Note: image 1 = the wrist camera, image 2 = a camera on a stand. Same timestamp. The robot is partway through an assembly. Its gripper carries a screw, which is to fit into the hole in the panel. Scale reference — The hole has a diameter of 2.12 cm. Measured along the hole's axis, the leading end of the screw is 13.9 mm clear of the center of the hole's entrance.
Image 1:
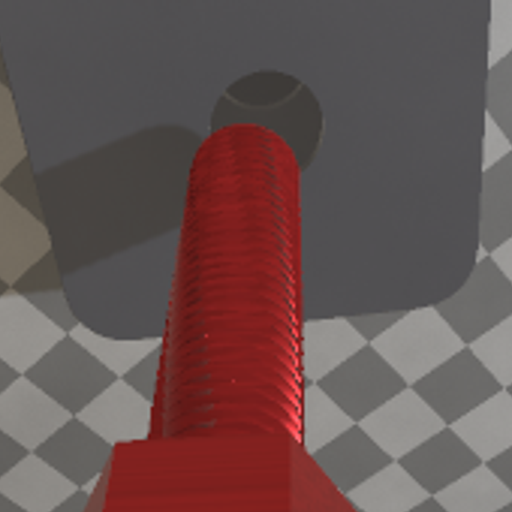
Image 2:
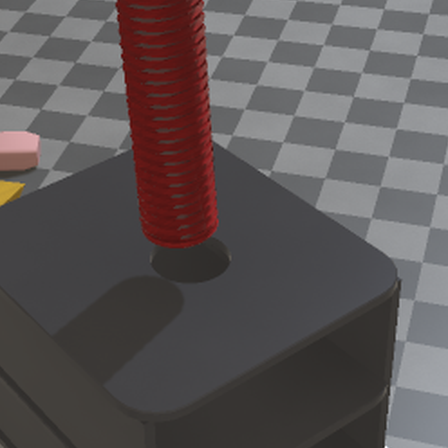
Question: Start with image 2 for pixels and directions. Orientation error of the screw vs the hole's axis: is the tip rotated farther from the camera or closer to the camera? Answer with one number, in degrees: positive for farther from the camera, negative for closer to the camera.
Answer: 1
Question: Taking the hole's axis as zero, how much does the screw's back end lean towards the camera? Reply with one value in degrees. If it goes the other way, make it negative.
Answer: 1
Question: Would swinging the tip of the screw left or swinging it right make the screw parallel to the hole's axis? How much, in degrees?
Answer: left, 3°
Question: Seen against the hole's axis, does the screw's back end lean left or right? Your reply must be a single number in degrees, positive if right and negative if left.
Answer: -3
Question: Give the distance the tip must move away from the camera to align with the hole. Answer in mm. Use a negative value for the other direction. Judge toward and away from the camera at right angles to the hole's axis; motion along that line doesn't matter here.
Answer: 4
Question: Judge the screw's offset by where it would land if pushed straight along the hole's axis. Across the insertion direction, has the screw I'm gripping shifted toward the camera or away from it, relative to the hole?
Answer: It has shifted toward the camera.
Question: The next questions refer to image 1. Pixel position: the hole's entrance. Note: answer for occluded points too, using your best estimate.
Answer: [266, 130]
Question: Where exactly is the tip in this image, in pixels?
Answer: [244, 176]
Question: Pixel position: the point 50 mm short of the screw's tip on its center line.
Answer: [234, 327]
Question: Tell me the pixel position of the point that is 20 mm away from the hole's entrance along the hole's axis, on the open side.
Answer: [271, 177]
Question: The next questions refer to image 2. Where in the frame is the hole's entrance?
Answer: [190, 257]
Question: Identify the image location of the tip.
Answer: [179, 225]
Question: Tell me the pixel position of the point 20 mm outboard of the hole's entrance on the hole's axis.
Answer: [188, 195]
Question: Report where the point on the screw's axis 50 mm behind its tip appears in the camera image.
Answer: [164, 55]
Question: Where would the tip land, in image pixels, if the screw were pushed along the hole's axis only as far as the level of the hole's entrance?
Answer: [180, 268]
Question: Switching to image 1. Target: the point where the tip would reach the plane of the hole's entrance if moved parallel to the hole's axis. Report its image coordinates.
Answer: [242, 144]
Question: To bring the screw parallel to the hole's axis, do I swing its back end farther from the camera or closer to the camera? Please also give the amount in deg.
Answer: 0°
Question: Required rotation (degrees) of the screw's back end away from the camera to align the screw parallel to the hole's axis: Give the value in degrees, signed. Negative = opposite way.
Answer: 0
